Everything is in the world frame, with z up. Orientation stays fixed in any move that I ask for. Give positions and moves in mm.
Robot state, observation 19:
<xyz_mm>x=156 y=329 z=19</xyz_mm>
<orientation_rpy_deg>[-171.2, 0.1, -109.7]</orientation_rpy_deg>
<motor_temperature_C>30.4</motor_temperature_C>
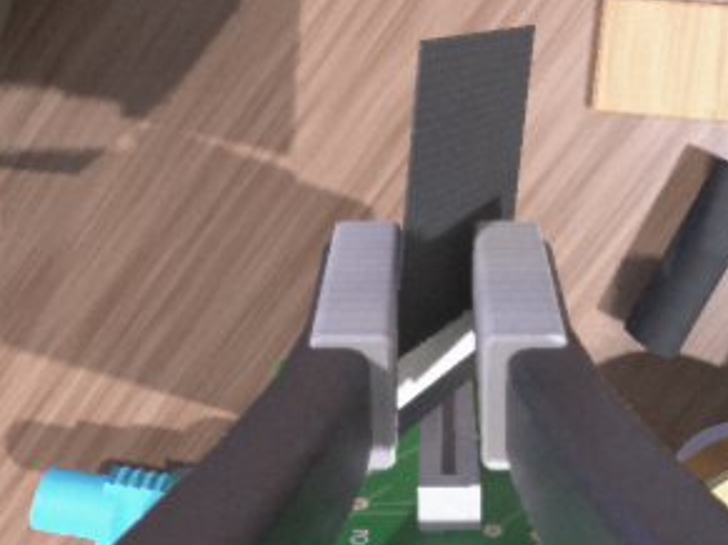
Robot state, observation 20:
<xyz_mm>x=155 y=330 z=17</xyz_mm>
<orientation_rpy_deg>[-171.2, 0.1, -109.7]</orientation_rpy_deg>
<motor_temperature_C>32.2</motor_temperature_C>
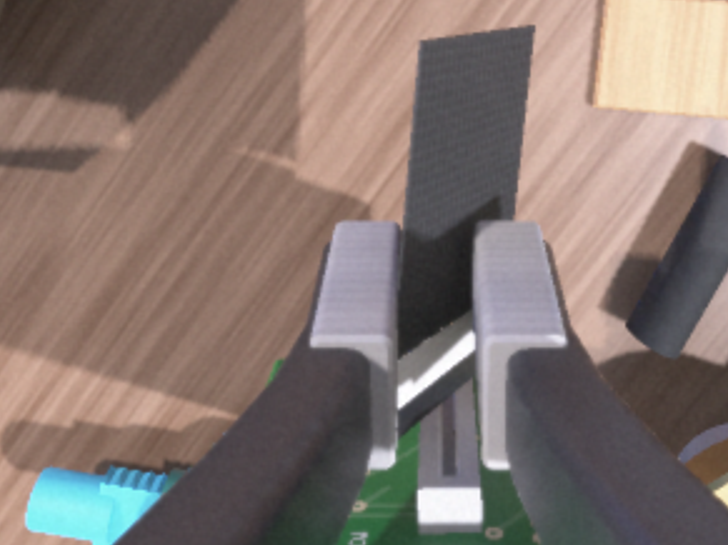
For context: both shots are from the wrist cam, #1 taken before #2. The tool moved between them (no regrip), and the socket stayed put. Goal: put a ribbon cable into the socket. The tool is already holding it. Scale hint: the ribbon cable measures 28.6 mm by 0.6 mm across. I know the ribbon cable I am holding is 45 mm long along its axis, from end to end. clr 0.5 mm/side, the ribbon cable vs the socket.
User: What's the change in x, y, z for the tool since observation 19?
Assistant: x=-1 y=1 z=-2
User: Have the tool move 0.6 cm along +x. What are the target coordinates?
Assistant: x=161 y=330 z=17
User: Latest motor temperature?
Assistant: 32.2 C
